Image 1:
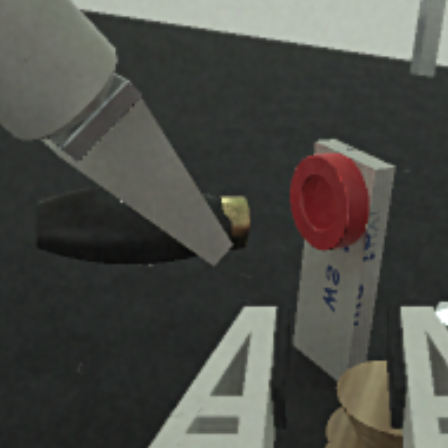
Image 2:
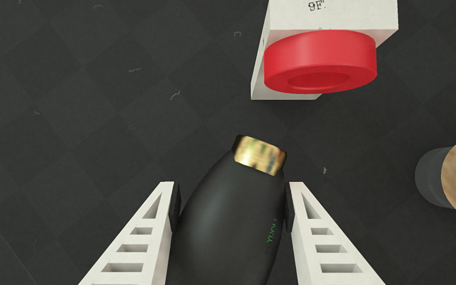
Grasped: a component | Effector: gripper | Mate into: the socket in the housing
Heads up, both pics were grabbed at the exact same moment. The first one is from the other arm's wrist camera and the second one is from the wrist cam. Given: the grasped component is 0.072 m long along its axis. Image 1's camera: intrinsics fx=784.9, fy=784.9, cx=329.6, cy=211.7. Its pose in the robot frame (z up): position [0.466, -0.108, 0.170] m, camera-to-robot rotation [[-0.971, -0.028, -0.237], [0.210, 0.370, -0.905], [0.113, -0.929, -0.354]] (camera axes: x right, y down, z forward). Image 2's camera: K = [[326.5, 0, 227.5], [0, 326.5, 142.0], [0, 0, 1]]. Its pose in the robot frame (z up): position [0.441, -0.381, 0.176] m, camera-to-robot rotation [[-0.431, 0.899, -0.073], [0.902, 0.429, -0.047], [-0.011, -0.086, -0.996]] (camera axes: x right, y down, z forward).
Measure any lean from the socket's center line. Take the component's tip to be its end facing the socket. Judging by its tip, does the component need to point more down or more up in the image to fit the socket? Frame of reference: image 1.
up

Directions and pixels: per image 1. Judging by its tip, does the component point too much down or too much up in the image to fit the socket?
down

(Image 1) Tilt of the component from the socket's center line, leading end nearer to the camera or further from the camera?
Nearer

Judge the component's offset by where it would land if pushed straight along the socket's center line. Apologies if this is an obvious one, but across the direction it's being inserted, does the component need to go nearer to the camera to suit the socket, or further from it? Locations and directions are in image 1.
nearer

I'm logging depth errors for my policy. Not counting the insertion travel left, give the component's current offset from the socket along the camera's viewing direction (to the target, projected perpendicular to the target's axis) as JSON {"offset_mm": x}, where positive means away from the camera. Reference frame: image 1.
{"offset_mm": 20.4}
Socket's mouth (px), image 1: [317, 203]
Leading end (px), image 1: [244, 222]
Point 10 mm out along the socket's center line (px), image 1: [295, 206]
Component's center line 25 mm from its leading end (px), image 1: [175, 223]
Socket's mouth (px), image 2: [318, 81]
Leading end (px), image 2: [262, 144]
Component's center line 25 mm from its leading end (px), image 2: [236, 210]
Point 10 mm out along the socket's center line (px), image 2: [318, 112]
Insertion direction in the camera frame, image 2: [0.00, -1.00, 0.09]
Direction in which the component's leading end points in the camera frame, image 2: [0.36, -0.93, 0.07]
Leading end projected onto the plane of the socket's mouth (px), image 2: [261, 90]
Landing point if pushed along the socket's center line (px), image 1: [287, 215]
